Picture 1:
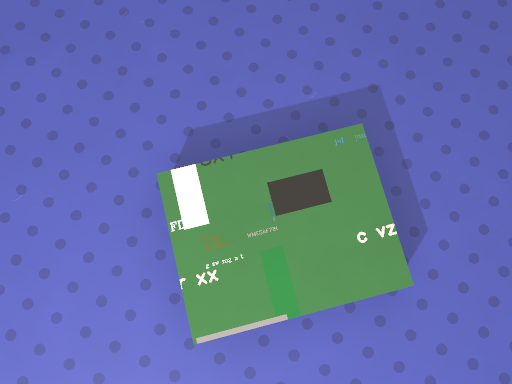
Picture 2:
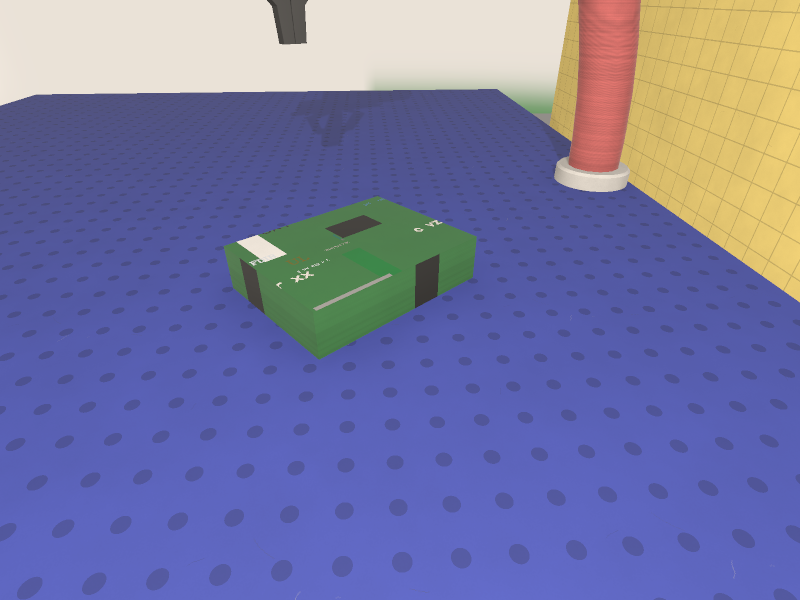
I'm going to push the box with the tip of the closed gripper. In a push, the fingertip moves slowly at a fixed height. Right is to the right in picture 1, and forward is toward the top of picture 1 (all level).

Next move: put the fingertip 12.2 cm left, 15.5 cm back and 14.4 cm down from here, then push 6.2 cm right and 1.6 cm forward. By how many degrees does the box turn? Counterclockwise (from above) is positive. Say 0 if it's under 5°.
0
